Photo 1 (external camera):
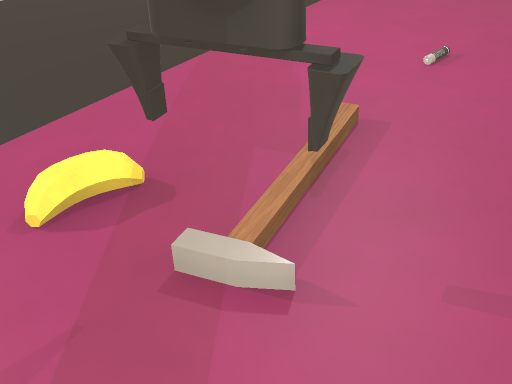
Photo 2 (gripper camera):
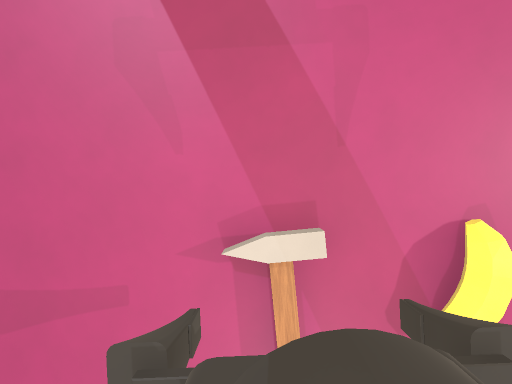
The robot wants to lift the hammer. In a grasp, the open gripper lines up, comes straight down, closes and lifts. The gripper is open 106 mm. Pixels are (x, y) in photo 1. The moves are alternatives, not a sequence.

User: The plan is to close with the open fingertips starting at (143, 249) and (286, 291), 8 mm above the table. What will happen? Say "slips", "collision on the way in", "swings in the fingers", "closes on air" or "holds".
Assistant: slips

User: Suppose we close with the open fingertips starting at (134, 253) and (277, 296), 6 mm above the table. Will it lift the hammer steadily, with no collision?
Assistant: No

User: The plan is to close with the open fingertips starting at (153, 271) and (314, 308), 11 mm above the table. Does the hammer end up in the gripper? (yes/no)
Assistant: no

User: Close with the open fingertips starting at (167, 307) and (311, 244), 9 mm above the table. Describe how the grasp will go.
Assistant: It's held firmly, and lifts cleanly.

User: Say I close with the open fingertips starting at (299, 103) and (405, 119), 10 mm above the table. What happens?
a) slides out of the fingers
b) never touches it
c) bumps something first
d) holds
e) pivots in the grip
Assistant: e

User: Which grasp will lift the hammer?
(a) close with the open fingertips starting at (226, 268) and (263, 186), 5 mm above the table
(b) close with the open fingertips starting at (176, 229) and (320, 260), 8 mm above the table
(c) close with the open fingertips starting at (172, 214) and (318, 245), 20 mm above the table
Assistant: (b)
